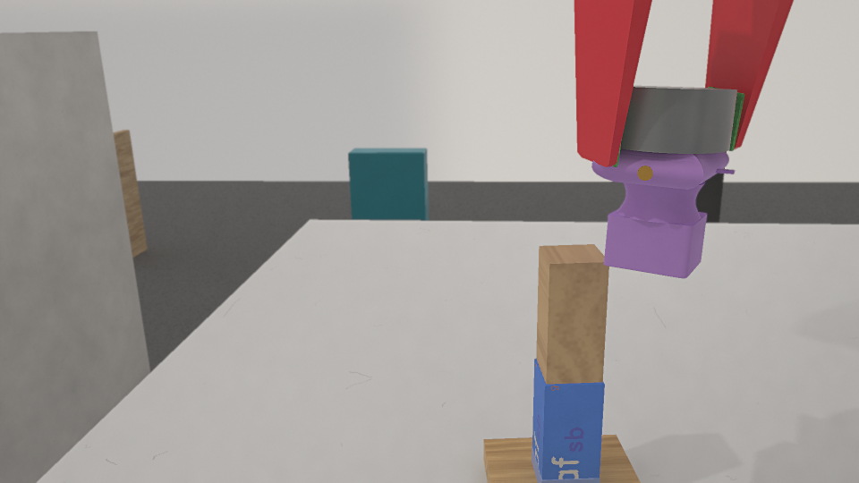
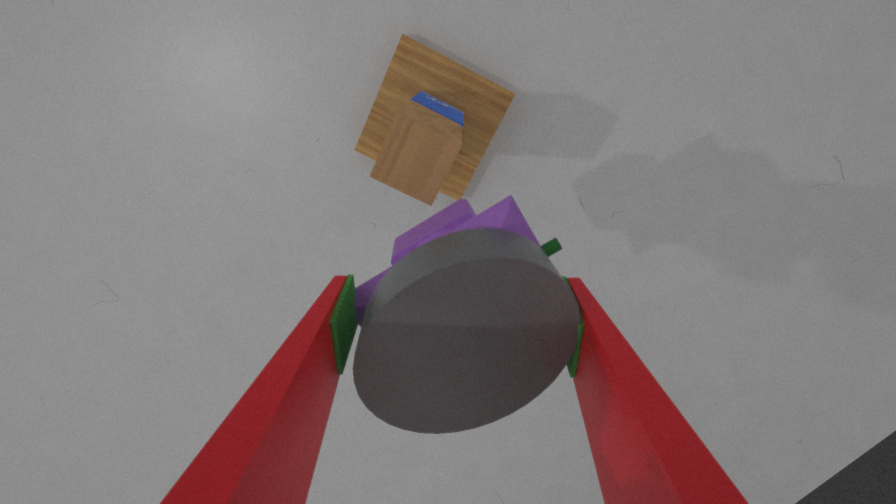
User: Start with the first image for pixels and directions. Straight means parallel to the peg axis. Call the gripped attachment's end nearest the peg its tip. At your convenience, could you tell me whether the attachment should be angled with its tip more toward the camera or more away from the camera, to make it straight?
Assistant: Away
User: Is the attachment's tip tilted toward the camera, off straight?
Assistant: Yes.
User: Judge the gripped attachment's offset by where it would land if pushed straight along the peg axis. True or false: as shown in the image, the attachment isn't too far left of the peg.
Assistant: True
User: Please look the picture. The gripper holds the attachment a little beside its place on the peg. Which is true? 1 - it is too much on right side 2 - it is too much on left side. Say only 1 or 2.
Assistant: 1
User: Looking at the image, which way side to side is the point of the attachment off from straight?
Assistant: Left
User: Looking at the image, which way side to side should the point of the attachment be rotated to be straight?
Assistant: Right
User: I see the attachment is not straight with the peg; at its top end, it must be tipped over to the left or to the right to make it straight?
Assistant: It must be tipped to the left.
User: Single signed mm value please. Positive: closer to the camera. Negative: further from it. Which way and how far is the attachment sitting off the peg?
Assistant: 16.1
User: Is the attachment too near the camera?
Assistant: Yes
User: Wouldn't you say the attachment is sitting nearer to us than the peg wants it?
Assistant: Yes
